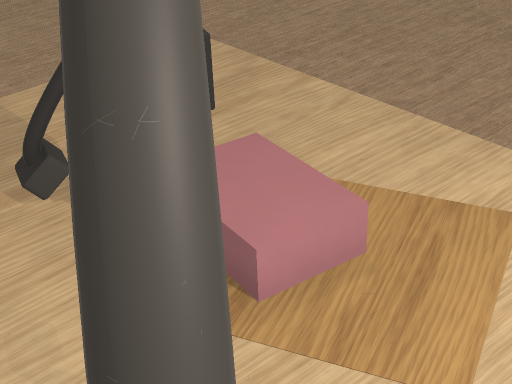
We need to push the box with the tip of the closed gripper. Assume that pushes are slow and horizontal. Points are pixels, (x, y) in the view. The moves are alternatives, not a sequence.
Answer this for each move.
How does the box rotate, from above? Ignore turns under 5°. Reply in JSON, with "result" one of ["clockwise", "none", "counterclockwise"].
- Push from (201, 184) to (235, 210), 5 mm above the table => {"result": "none"}
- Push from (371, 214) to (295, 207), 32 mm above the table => {"result": "clockwise"}
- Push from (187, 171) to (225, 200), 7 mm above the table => {"result": "none"}
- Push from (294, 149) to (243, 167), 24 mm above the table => {"result": "counterclockwise"}
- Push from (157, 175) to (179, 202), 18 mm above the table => {"result": "counterclockwise"}
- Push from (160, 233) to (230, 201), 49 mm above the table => {"result": "none"}
